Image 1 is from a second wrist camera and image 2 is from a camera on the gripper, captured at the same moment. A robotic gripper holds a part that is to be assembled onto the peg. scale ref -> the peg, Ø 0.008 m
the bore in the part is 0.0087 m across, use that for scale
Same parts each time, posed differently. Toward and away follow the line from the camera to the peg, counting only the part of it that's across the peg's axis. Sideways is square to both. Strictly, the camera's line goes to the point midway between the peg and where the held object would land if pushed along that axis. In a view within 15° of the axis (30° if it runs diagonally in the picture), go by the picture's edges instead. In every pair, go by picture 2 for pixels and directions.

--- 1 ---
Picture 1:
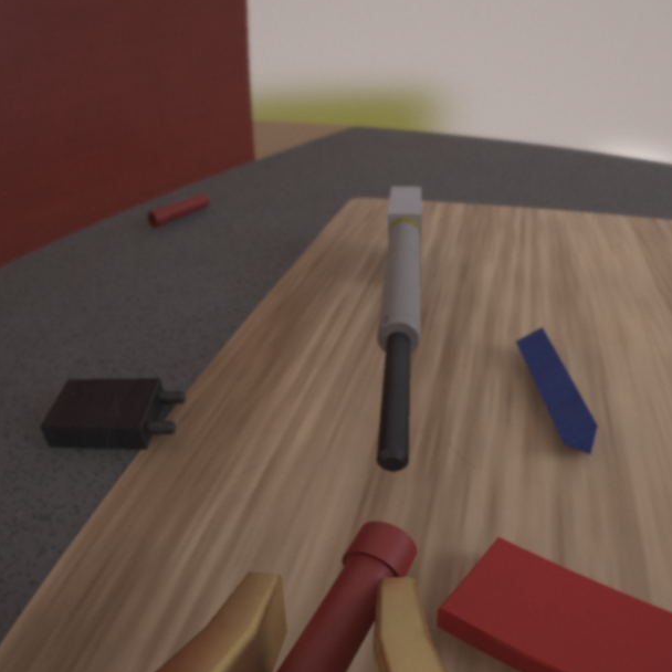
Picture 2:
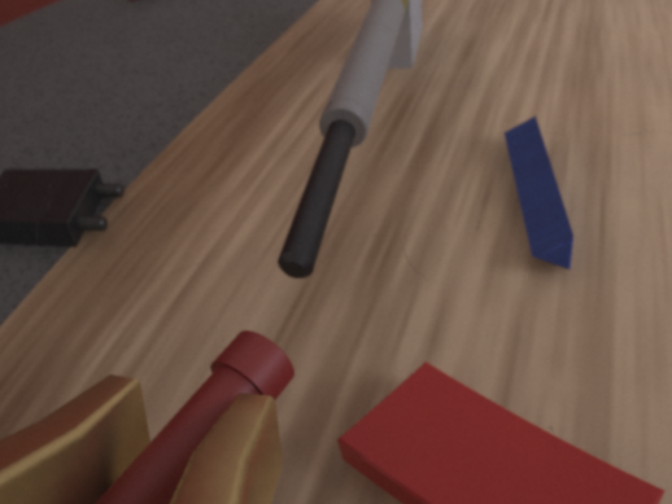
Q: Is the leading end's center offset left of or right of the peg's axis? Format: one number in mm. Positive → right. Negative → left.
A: 0.0
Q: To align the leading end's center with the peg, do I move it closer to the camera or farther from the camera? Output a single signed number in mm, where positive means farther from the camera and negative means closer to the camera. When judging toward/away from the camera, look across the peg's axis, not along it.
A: 0.0
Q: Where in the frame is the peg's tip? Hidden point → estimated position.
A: x=294, y=270

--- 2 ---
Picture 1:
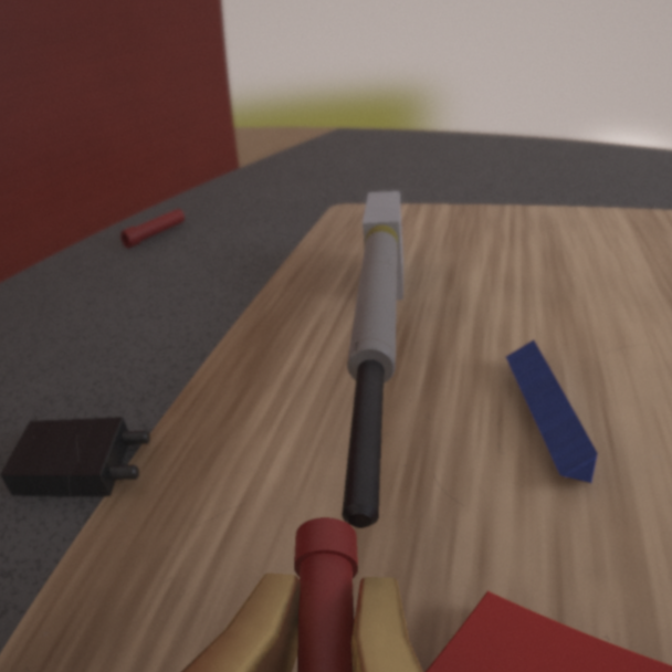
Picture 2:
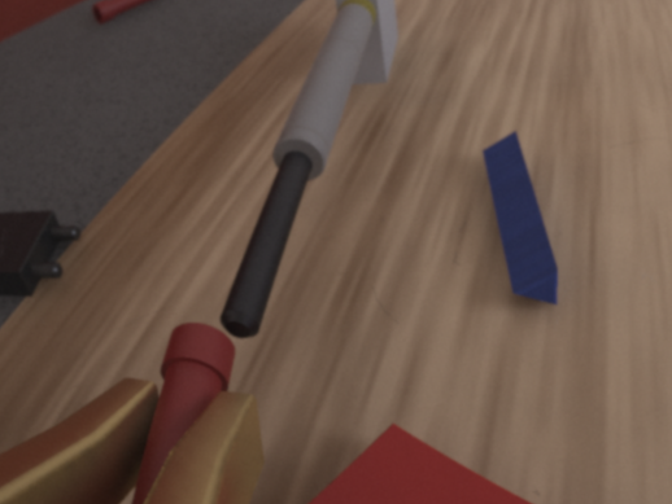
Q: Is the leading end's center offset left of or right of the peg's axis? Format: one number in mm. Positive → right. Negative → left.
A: -5.3
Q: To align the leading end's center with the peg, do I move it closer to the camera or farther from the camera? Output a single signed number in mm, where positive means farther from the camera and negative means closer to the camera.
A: -5.7
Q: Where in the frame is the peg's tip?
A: x=237, y=330

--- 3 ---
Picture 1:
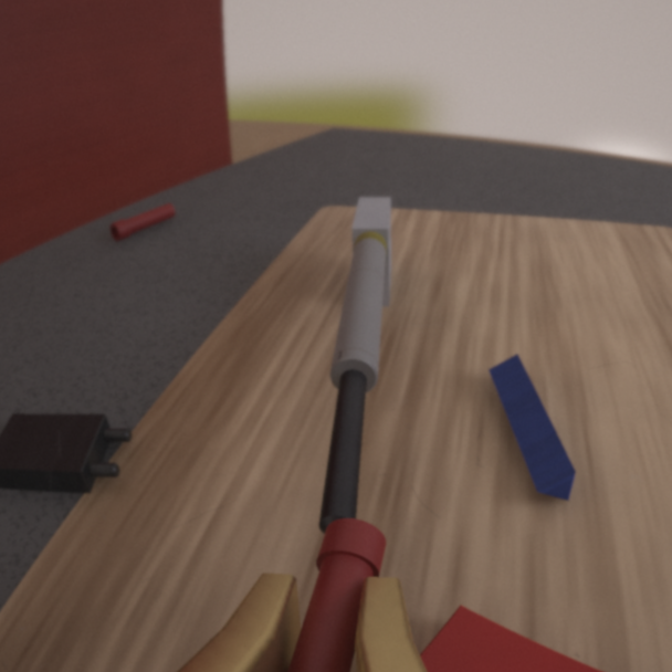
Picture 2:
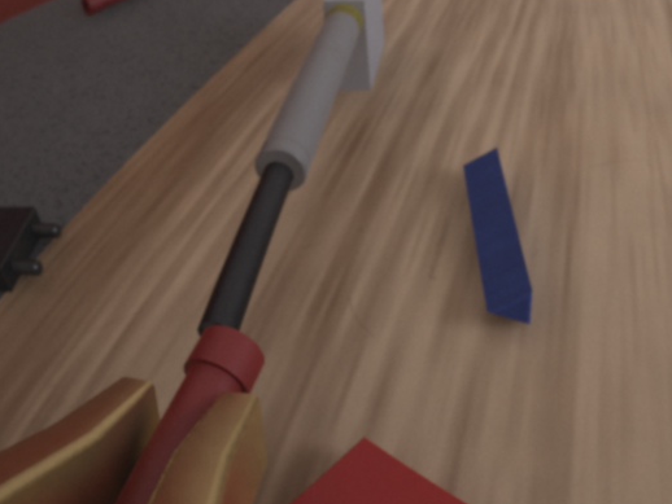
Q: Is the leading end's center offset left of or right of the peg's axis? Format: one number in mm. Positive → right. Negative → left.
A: 3.9
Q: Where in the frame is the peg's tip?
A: x=214, y=341

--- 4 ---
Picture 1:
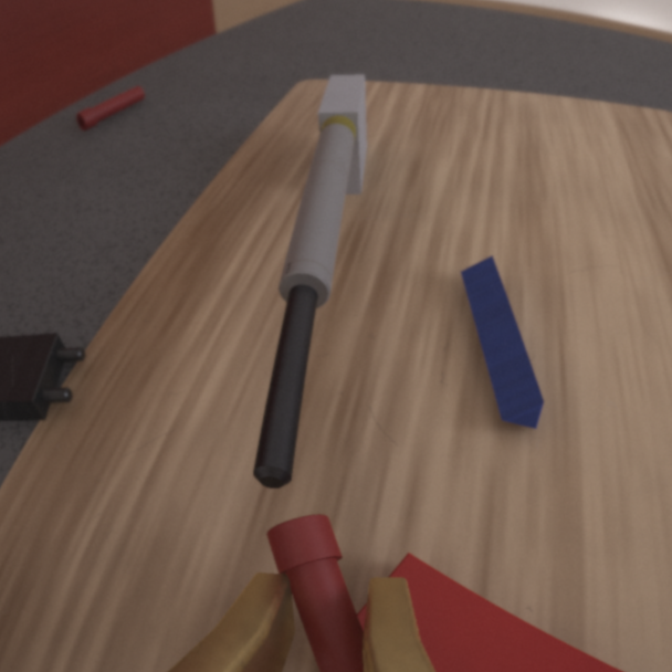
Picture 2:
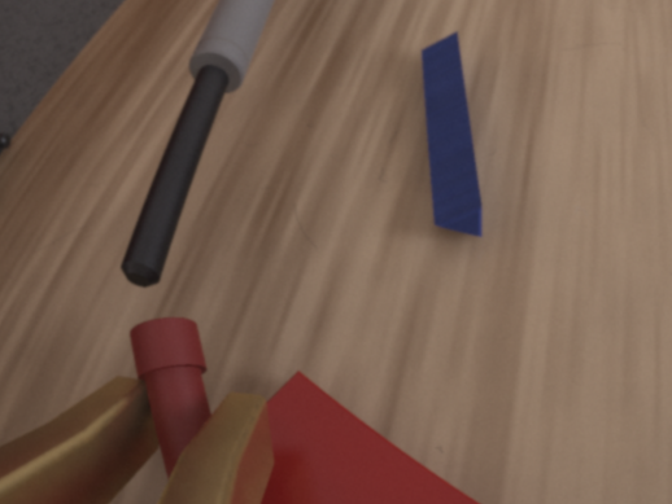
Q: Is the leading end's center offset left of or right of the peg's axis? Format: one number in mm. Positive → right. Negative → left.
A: 7.1
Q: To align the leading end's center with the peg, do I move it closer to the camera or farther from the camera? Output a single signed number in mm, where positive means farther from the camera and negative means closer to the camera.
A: -2.0
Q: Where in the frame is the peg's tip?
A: x=138, y=280
